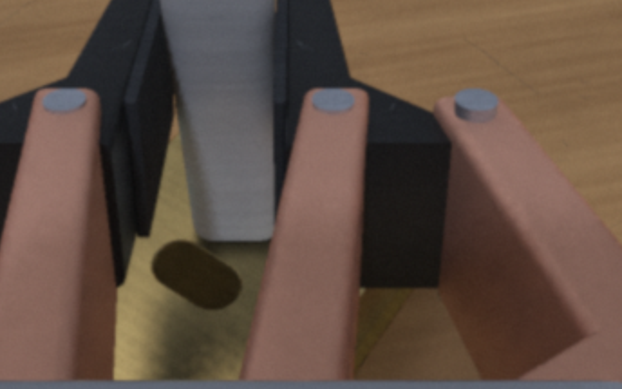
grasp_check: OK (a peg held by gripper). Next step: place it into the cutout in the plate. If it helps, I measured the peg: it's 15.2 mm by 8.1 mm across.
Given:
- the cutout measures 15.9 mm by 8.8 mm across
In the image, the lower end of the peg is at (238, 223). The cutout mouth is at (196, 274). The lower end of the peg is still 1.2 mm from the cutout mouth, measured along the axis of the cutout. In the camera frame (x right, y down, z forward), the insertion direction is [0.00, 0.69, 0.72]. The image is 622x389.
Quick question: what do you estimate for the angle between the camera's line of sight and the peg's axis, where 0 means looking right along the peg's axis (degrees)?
36°
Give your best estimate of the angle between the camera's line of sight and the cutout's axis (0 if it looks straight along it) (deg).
33°
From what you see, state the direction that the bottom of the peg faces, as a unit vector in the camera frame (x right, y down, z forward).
[0.01, 0.70, 0.72]
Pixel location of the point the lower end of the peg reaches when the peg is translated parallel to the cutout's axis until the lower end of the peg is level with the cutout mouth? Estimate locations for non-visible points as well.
(238, 227)
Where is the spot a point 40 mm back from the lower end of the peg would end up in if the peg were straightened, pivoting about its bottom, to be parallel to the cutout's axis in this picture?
(227, 54)
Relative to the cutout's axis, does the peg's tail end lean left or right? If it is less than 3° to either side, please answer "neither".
neither
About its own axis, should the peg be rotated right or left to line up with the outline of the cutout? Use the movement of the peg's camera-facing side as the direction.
left
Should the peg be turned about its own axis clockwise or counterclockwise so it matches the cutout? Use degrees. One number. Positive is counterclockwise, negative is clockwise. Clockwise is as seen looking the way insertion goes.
-35
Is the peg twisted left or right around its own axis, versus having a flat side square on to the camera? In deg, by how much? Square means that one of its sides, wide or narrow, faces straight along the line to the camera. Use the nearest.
left, 7°
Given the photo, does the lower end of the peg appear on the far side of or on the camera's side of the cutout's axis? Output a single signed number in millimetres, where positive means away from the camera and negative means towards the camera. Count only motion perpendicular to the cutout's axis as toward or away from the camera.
8.2
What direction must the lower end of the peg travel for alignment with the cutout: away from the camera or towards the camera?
towards
